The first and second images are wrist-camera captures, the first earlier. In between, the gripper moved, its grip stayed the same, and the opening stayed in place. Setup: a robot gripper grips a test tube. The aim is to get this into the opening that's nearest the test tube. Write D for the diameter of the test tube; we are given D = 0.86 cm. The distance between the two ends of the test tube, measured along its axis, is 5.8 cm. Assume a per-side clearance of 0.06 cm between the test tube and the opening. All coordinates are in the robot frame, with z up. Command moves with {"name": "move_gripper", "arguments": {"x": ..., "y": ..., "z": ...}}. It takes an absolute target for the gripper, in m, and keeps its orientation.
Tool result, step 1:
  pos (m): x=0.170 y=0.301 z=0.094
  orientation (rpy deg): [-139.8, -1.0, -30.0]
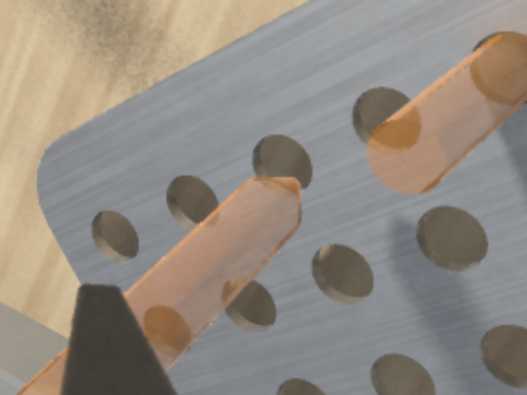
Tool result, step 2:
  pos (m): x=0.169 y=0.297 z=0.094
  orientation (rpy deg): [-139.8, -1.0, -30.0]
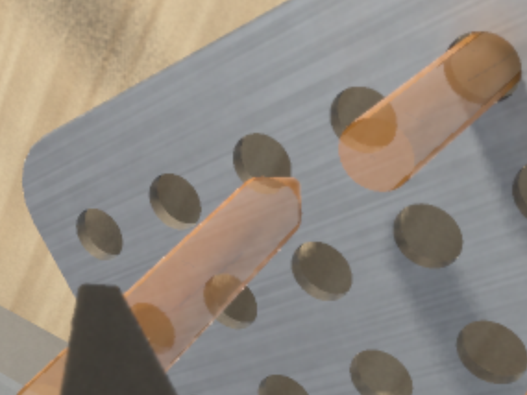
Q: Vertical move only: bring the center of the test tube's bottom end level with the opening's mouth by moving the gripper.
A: {"name": "move_gripper", "arguments": {"x": 0.169, "y": 0.297, "z": 0.074}}
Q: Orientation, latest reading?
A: [-139.8, -1.0, -30.0]
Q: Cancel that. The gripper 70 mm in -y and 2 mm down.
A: {"name": "move_gripper", "arguments": {"x": 0.169, "y": 0.227, "z": 0.092}}
